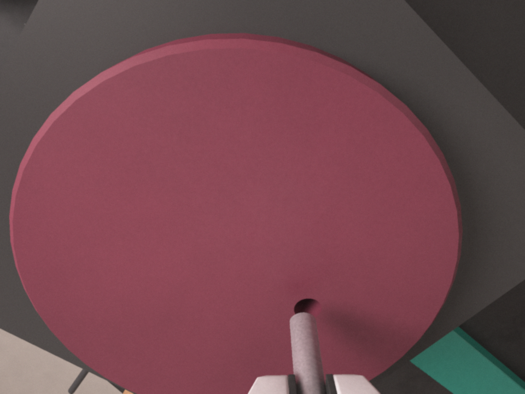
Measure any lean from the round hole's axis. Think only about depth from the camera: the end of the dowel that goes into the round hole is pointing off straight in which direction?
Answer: Toward the camera
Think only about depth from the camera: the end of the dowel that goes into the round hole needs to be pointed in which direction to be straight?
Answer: Away from the camera
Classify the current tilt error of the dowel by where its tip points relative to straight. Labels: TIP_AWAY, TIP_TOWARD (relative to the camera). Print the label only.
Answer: TIP_TOWARD
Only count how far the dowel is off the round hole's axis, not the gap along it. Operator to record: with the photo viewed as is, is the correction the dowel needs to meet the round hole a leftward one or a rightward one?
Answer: Rightward
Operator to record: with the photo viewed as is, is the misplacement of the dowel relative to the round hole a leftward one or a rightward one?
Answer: Leftward
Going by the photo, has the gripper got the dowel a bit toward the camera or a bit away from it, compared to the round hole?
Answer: A bit toward the camera, 3.5 mm.
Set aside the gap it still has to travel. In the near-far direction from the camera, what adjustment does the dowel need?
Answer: Move it farther from the camera.
